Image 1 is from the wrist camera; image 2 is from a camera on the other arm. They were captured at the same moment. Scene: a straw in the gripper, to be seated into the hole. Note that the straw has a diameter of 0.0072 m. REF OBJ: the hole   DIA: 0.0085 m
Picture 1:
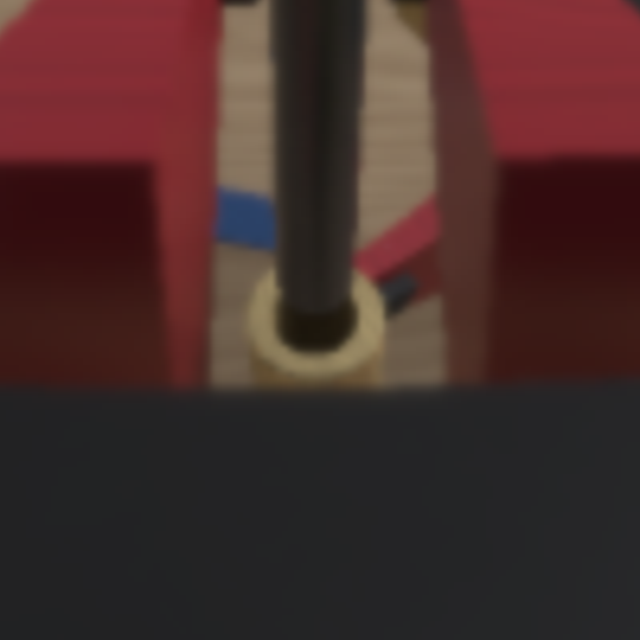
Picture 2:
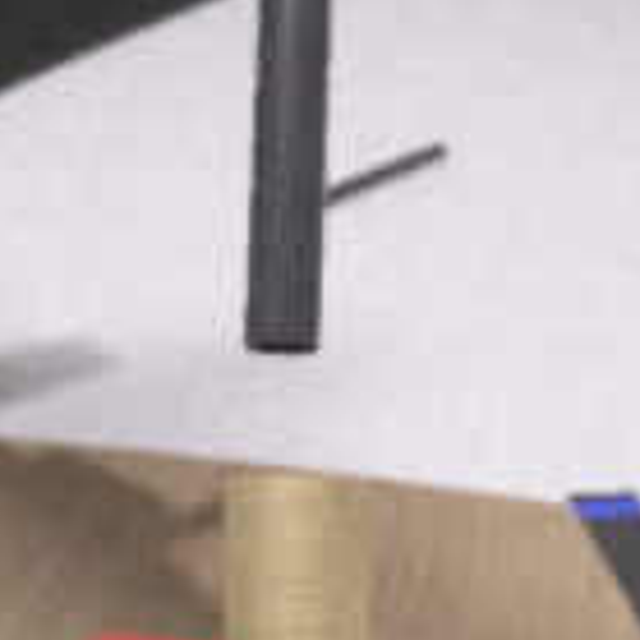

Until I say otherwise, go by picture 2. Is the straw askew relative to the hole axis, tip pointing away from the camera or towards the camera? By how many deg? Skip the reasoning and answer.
away, 3°
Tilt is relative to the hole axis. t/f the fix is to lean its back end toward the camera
false
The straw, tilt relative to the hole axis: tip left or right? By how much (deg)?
left, 2°
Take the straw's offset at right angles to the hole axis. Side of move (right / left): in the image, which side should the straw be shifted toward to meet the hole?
Right
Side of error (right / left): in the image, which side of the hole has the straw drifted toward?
Left
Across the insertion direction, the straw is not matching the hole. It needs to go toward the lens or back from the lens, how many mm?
Toward the lens, 1.1 mm.
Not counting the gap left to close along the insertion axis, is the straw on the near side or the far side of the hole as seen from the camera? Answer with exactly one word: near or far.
far
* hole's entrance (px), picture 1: (315, 316)
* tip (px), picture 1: (314, 278)
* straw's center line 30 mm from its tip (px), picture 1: (317, 95)
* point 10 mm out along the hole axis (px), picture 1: (314, 273)
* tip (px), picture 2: (281, 349)
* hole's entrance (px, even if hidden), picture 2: (298, 482)
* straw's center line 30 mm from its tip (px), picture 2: (293, 53)
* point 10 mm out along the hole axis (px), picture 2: (298, 376)
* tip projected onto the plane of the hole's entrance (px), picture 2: (281, 484)
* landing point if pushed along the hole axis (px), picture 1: (316, 333)
